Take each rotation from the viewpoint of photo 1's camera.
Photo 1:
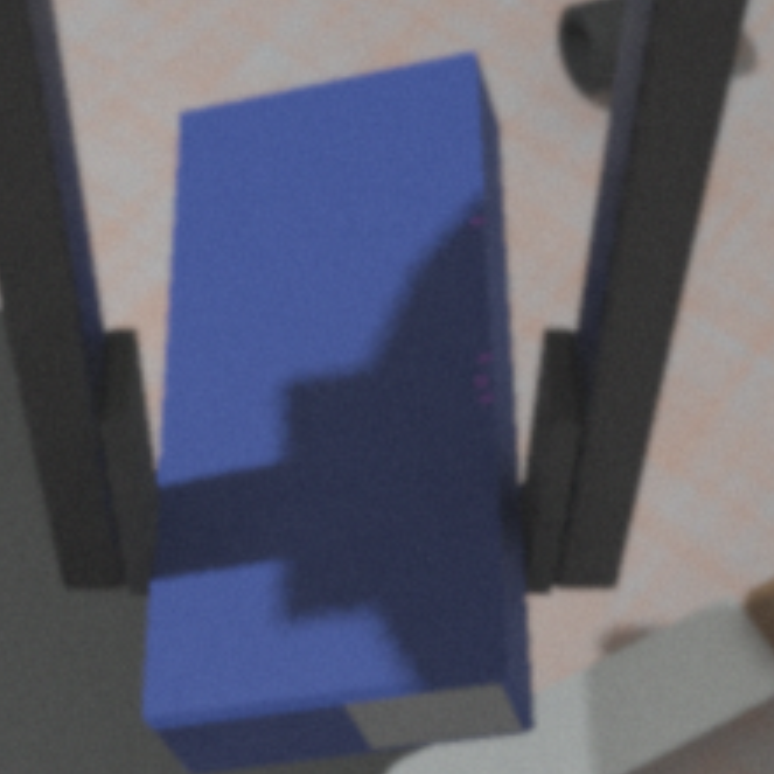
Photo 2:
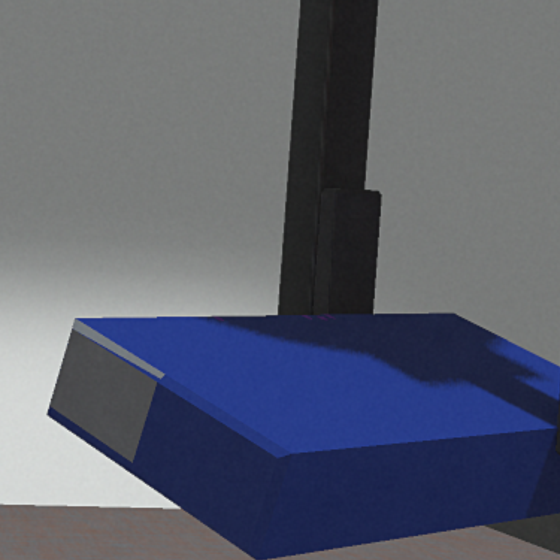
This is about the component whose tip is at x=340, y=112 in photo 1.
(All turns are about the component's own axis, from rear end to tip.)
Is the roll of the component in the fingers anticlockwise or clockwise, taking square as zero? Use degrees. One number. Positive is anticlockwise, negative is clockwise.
16
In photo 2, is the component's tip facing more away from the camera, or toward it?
toward
